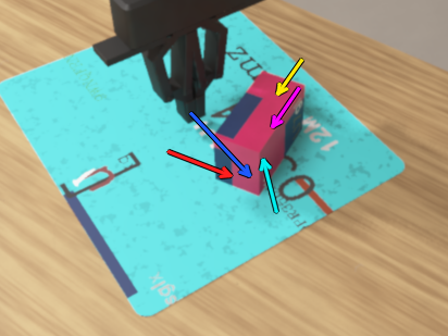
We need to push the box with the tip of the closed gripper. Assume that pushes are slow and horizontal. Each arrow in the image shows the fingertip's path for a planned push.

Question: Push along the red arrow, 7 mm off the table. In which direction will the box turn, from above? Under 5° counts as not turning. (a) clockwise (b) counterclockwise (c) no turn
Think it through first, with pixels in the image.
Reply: The push goes from (168, 151) to (230, 175).
In the image, it goes mostly right.
The center of mass is at (260, 131). Projected to the push's height, it's at (260, 146).
The push's line passes below the center of mass.
Pushing right, below the center of mass, turns it counterclockwise.
Answer: b
